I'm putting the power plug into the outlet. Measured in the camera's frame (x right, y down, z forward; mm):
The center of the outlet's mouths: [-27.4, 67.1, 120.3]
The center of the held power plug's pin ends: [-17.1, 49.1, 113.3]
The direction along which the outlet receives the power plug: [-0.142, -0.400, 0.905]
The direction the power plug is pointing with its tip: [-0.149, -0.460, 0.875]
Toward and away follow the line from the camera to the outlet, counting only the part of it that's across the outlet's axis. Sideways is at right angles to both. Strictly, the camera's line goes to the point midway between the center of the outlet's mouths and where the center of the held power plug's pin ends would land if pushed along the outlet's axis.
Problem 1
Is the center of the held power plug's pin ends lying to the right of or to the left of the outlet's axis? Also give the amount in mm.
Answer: right, 8.4 mm

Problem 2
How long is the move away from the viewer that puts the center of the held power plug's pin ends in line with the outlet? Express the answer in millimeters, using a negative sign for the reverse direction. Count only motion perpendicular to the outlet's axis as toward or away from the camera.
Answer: 20.3

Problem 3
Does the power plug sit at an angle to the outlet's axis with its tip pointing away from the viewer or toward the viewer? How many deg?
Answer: toward, 4°

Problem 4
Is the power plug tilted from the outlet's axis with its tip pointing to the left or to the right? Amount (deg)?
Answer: left, 1°
